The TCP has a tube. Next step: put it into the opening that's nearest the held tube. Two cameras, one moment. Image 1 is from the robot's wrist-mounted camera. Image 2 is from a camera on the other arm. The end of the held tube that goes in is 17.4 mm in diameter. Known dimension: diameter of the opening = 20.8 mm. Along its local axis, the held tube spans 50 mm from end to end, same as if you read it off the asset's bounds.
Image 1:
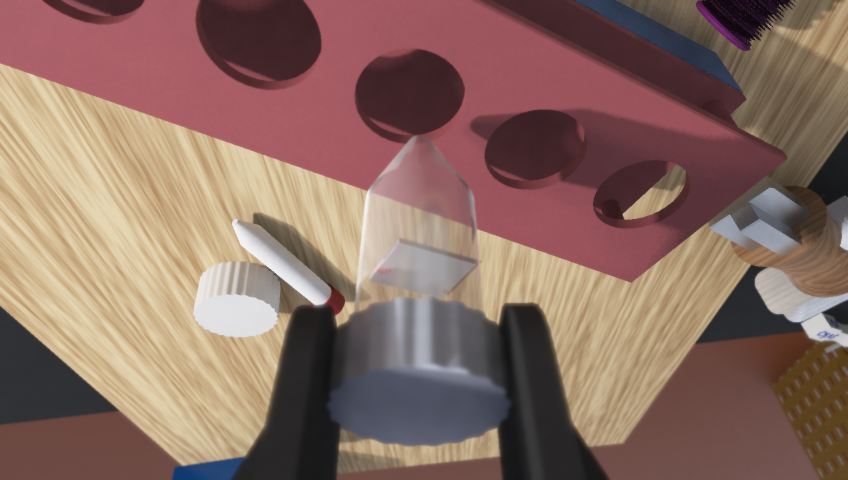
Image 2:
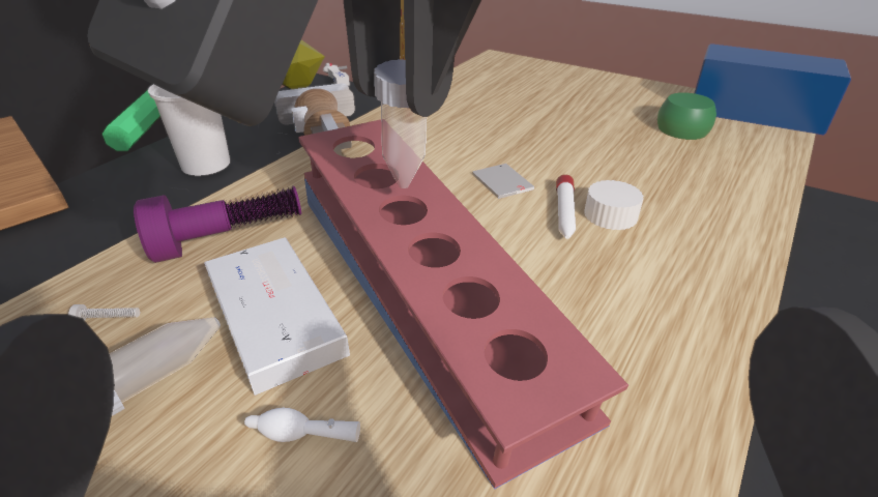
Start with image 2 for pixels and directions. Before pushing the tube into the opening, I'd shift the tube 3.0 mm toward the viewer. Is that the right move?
Yes. It's already straight, so go ahead.
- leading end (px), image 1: [420, 144]
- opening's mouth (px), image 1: [410, 99]
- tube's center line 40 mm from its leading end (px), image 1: [419, 339]
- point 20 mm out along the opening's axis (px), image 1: [409, 170]
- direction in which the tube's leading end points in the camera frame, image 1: [0.00, -0.74, 0.67]
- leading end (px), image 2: [403, 185]
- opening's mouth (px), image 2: [403, 209]
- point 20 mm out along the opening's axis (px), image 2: [403, 170]
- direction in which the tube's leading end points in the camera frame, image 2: [-0.05, 0.74, 0.67]
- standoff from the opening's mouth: 10.5 mm
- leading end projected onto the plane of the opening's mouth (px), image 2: [403, 205]
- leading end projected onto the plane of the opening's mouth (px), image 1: [420, 110]

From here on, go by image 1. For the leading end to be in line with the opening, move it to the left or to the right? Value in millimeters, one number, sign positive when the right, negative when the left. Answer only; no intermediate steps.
-1.8

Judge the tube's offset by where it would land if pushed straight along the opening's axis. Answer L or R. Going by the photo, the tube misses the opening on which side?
R
